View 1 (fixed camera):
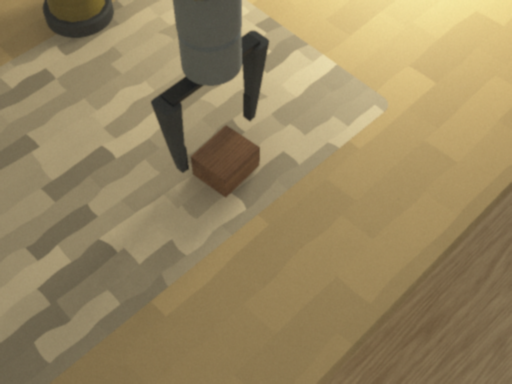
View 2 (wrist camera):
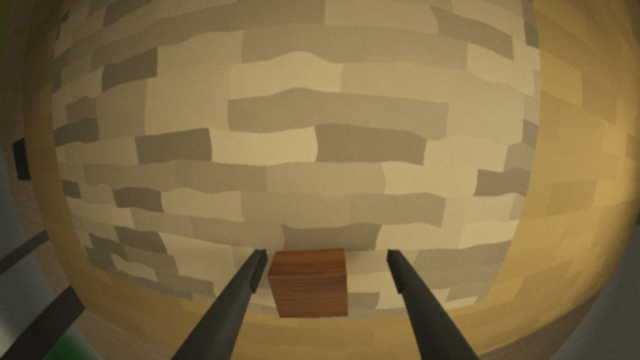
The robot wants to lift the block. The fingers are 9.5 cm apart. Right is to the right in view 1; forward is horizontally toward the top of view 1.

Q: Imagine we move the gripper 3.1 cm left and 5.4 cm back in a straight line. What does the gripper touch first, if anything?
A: The block
